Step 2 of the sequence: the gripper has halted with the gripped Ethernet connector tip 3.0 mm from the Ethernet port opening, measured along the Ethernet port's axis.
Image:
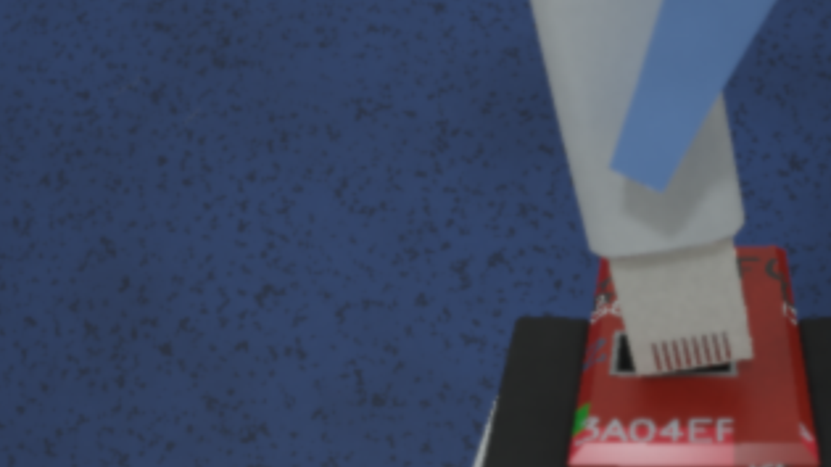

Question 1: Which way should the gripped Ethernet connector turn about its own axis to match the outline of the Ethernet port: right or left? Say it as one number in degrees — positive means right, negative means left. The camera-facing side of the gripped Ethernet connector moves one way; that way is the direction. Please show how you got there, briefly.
Across its tip, its midline runs from (638,358) to (750,340)
Matched to the Ethernet port, that would run from (638,357) to (750,341)
So it's rolled about 2° right
Answer: -2
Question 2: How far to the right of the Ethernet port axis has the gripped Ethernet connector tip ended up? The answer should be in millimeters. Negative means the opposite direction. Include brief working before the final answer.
Tip at (694,349), Ethernet port at (673,353)
Gap along the axis ≈ 3.0 mm
Pushed straight in, it lands at (694,372)
Its miss has a component of 20.3 px right
Scale that way ≈ 9.55 px/mm
Offset = 20.3 / 9.55 = 2.1 mm
Answer: 2.1
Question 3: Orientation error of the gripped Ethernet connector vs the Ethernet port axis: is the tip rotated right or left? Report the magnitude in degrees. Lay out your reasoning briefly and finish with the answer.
Tip at (694,349)
30 mm back along its center line: (636,80)
If it were straight, that would be at (694,76)
The difference has a component of 57.5 px left
At about 11.13 px/mm, that's 57.5 / 11.13 = 5.2 mm
Its back end leans asin(5.2 / 30) = 10° that way, so its tip points right
Answer: right, 10°
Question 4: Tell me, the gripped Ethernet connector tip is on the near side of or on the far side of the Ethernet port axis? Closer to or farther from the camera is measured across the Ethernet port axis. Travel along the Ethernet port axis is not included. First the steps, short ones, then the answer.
Tip at (694,349), Ethernet port at (673,353)
Gap along the axis ≈ 3.0 mm
Pushed straight in, it lands at (694,372)
Its miss has a component of 19.2 px to the near side
Scale that way ≈ 5.59 px/mm
Offset = 19.2 / 5.59 = 3.4 mm
Answer: near side
